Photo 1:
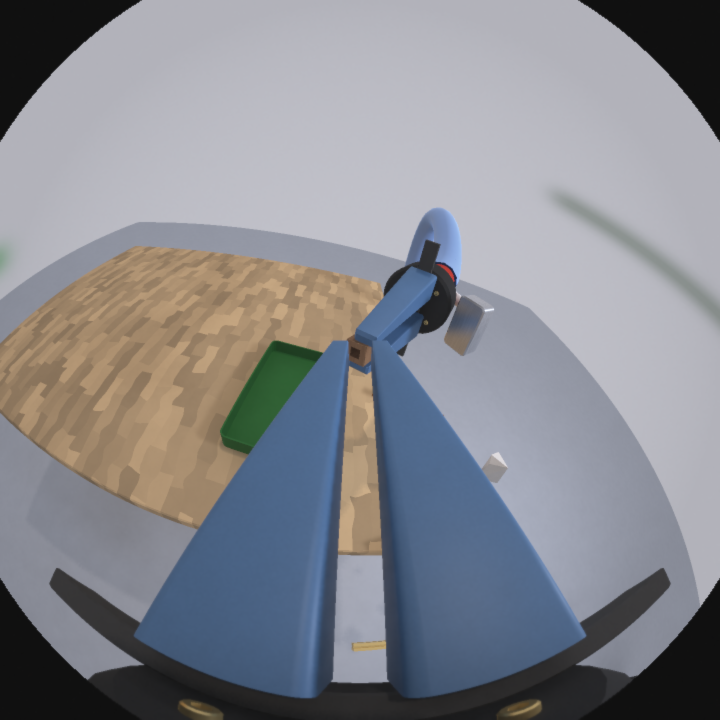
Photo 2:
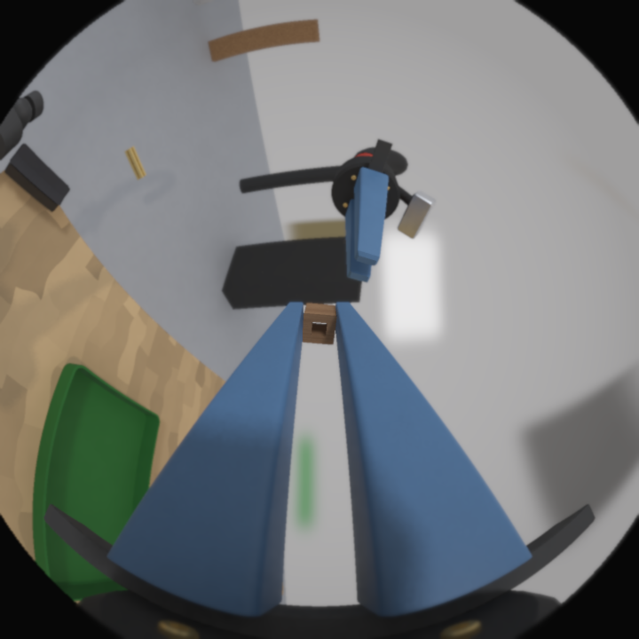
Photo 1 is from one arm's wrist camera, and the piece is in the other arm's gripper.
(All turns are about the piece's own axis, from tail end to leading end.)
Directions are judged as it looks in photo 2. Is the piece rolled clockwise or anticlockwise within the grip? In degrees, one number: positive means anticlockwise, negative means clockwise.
-4.5
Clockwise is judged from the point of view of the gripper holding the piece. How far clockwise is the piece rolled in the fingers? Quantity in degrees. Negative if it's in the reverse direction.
4.5
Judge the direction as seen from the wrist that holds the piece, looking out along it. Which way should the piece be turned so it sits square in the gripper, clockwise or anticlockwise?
Anticlockwise
